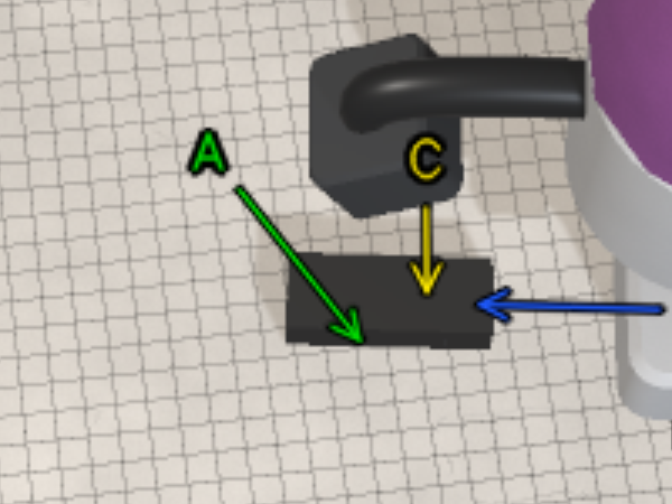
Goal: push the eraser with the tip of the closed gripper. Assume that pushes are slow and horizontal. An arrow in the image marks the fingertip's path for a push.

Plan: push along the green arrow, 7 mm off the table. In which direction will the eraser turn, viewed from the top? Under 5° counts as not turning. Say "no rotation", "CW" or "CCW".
CCW
